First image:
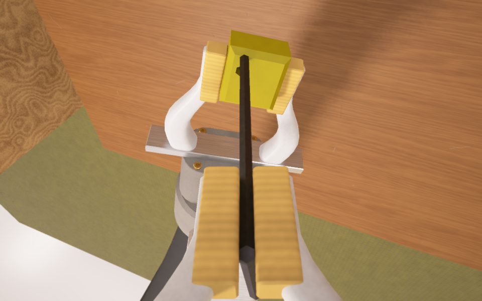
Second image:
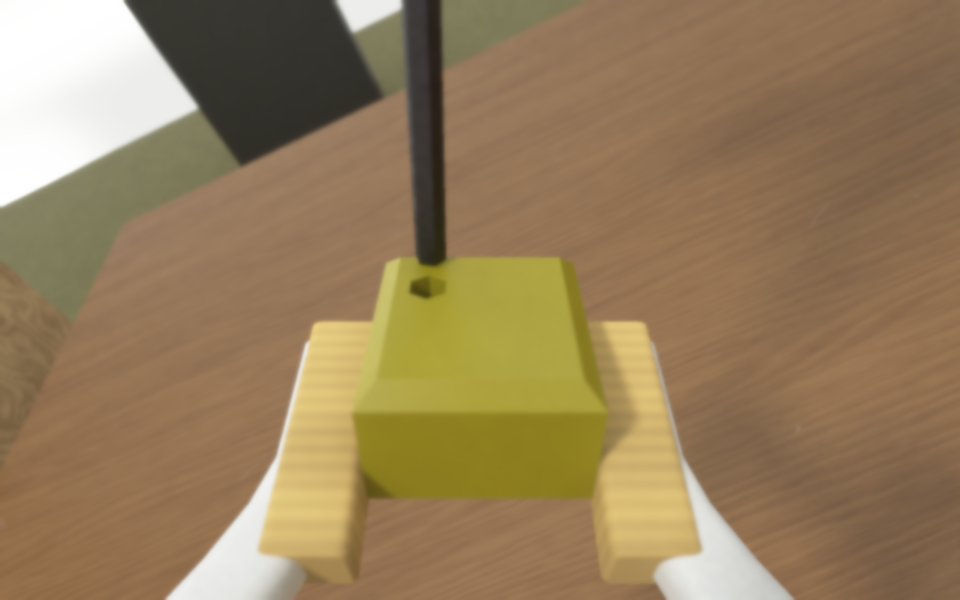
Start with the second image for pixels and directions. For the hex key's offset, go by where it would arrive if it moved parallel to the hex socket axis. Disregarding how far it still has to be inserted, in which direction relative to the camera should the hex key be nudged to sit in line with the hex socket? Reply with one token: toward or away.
toward
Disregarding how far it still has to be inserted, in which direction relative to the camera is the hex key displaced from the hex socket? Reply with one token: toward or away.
away
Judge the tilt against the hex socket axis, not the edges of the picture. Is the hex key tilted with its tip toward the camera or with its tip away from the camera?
It's tilted 4.3° with its tip away from the camera.
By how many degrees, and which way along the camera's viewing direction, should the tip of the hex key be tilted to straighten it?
4.3° toward the camera
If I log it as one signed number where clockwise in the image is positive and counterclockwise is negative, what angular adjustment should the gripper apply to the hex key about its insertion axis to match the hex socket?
18.1°
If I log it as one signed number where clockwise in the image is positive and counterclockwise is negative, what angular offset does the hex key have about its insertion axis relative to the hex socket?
-18.1°
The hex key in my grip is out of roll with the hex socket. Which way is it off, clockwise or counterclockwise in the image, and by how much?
Counterclockwise, by 18.1°.
